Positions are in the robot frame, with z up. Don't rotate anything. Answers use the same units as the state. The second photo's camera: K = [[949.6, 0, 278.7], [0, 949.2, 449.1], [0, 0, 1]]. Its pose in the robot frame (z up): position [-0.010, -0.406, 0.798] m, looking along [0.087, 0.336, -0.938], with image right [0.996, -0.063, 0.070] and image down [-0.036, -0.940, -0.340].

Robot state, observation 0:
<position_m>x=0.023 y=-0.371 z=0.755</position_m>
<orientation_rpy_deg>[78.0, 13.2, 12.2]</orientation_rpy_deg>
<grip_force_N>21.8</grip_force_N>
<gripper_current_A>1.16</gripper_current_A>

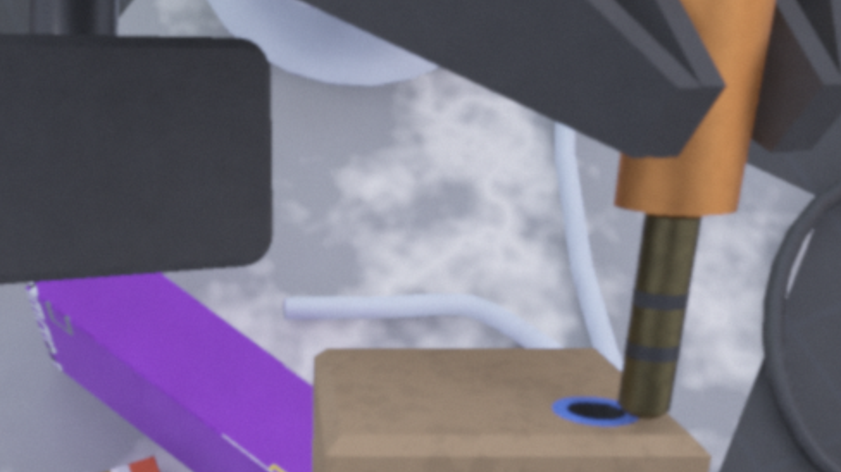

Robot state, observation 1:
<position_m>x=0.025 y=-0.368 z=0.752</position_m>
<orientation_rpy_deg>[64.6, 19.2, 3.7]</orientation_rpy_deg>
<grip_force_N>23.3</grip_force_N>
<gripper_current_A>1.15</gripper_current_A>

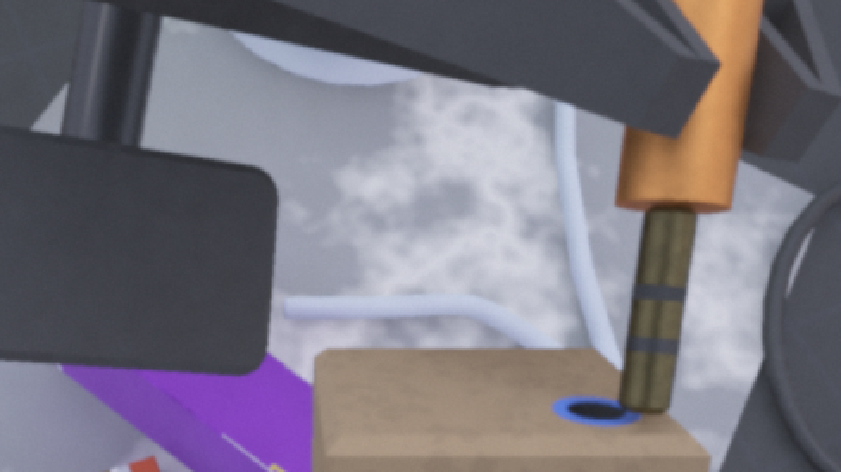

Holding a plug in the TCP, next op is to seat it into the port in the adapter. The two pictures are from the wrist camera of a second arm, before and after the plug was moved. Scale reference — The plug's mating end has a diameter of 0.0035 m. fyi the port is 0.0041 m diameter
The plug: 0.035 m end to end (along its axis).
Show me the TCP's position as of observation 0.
x=0.023 y=-0.371 z=0.755
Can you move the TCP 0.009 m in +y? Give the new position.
x=0.025 y=-0.359 z=0.752
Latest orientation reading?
[64.6, 19.2, 3.7]
